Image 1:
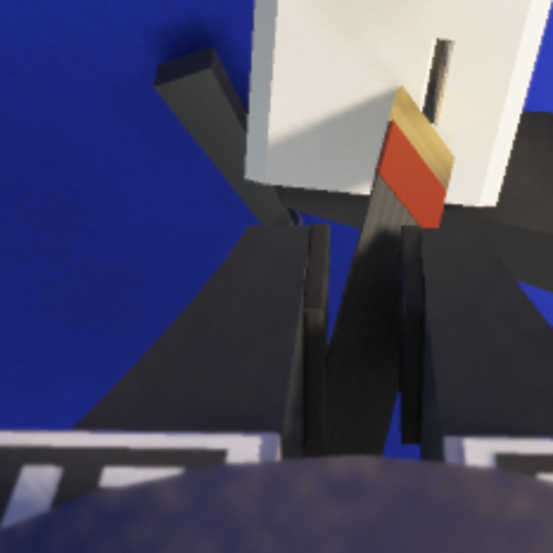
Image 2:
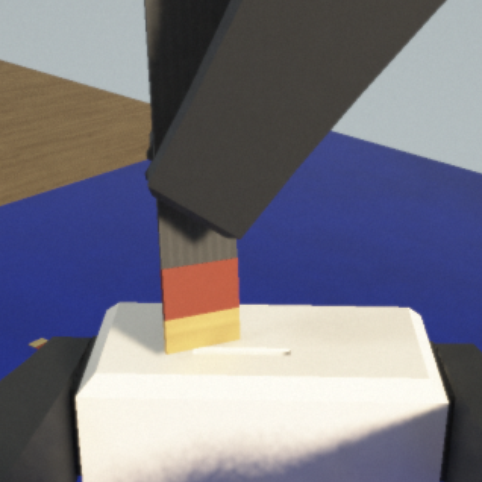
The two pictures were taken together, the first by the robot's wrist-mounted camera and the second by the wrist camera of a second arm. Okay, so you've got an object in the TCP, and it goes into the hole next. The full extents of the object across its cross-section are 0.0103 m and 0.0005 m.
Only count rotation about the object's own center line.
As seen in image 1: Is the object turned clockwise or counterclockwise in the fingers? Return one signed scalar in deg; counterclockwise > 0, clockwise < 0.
+31
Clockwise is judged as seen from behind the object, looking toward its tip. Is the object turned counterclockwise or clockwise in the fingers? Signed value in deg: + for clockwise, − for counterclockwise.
-31
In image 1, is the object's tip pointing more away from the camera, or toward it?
away
